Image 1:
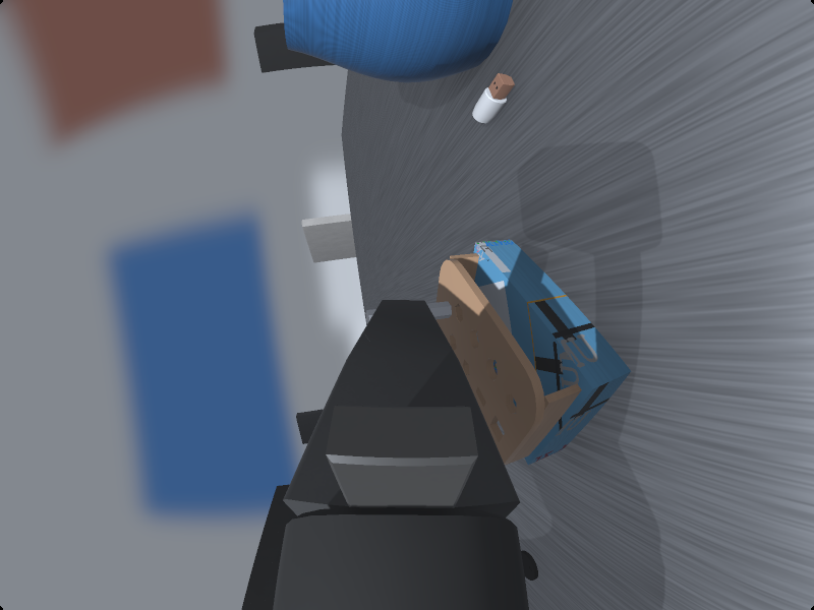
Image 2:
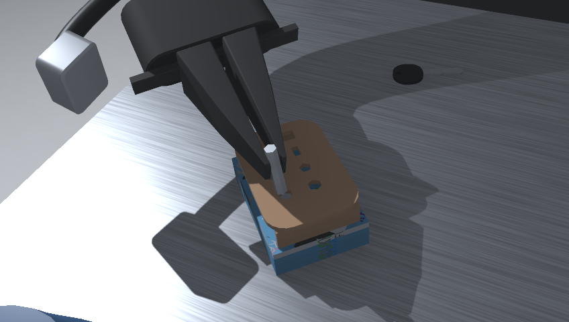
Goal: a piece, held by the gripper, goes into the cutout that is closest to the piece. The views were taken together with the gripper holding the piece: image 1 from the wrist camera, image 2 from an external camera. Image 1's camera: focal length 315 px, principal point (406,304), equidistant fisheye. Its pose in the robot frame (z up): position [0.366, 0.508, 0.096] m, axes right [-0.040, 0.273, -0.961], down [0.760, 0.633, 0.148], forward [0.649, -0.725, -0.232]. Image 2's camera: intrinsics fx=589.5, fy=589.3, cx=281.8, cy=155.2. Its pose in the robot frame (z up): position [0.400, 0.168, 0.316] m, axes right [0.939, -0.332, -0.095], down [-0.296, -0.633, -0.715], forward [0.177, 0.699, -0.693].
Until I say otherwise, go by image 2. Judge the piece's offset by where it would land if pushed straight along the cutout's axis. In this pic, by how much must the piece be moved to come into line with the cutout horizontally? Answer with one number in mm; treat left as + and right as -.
-2.4 mm
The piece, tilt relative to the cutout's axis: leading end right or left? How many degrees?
5° right
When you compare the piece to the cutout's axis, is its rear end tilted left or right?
Left
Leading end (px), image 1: (448,309)
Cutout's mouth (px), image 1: (458,313)
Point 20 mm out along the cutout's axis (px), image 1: (417,320)
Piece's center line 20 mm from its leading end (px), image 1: (406,314)
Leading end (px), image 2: (281,190)
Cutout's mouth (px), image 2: (285,194)
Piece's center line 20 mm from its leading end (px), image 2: (275,168)
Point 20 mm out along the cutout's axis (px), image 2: (282,172)
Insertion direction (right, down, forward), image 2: [0.10, 0.72, 0.69]
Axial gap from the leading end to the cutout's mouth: 5.4 mm
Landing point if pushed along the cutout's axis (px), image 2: (282,196)
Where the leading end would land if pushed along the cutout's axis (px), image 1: (459,307)
